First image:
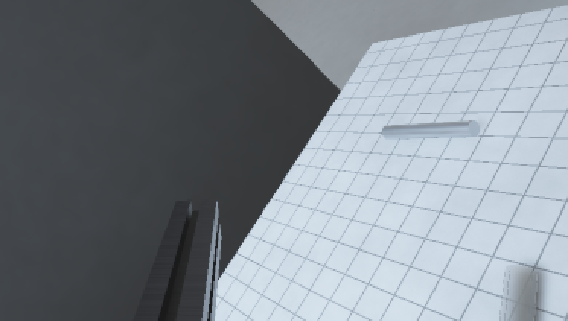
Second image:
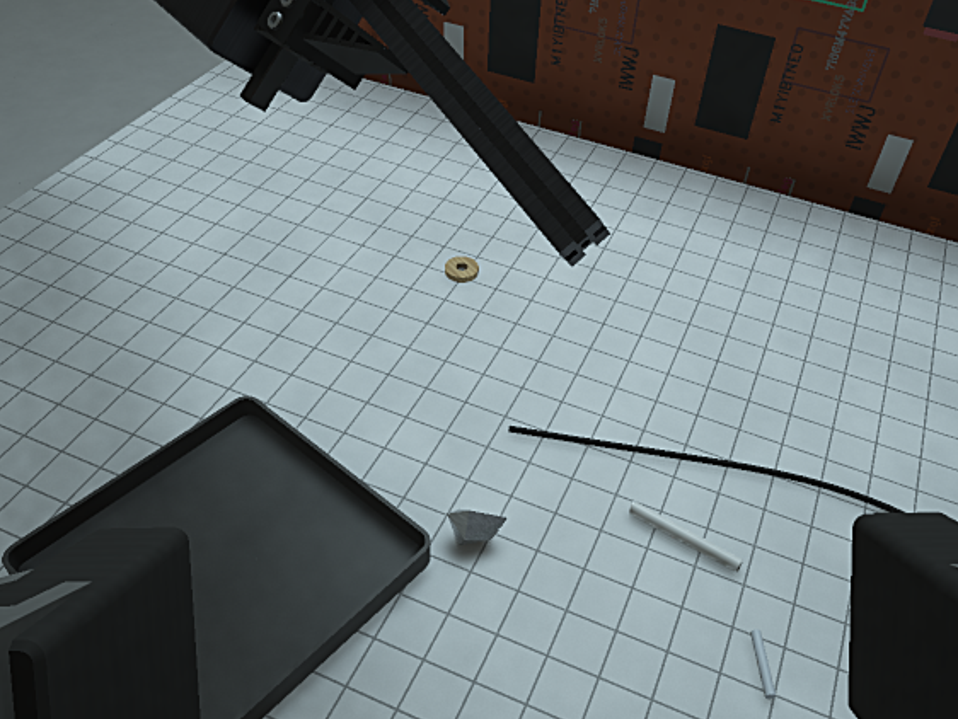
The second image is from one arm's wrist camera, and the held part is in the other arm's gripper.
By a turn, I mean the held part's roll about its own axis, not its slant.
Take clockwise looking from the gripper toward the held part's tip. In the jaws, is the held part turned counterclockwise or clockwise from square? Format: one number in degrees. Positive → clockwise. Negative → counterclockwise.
-7
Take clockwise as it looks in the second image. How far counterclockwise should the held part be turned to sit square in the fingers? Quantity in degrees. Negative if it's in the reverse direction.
7
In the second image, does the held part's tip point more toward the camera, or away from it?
toward
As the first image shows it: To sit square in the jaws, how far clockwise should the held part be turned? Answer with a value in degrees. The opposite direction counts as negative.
7
